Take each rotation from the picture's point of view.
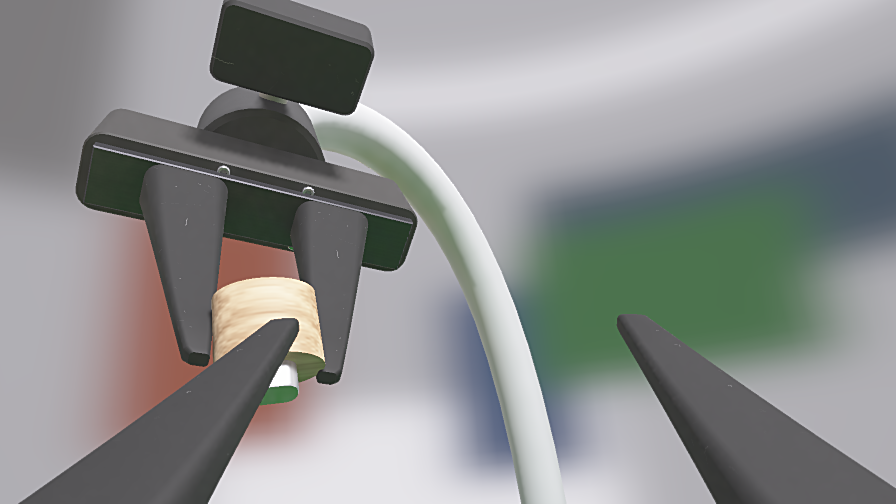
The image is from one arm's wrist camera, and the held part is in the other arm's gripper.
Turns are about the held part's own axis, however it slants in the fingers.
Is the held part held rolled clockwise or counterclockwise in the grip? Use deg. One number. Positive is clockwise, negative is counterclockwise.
-13
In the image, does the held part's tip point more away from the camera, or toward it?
toward
